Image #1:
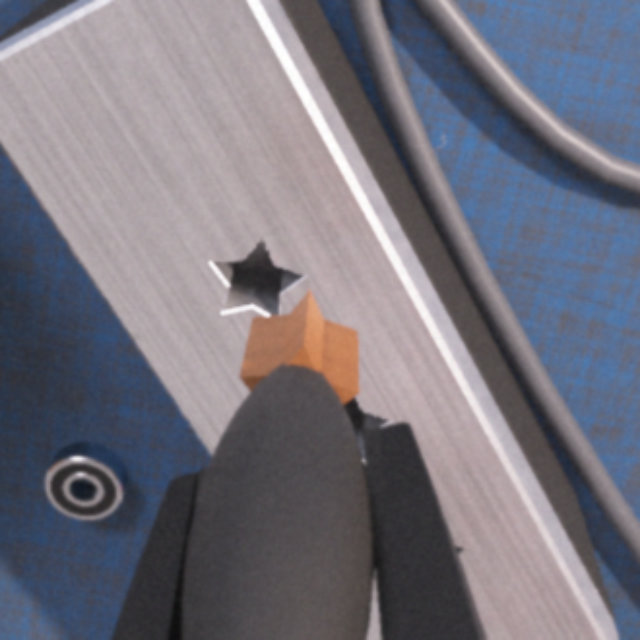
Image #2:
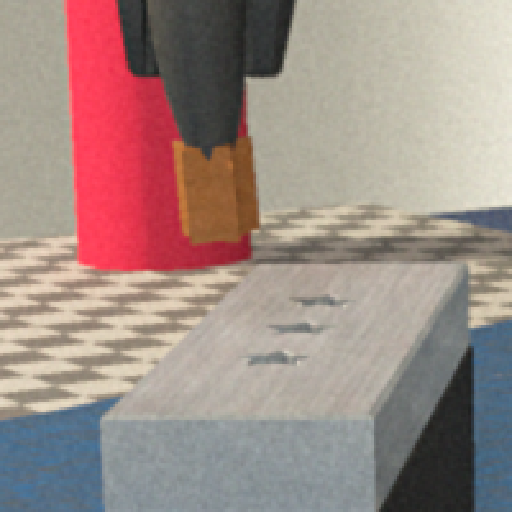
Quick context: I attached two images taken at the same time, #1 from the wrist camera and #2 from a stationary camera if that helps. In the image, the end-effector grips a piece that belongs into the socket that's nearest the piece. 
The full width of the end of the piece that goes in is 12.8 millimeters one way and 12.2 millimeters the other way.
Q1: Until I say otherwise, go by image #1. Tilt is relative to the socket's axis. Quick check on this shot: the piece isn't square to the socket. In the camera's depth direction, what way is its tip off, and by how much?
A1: Away from the camera, 6°
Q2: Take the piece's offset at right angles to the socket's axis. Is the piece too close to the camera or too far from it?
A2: Too close
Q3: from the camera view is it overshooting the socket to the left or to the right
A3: to the right
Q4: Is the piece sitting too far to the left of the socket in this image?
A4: No
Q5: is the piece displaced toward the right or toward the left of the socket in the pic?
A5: toward the right
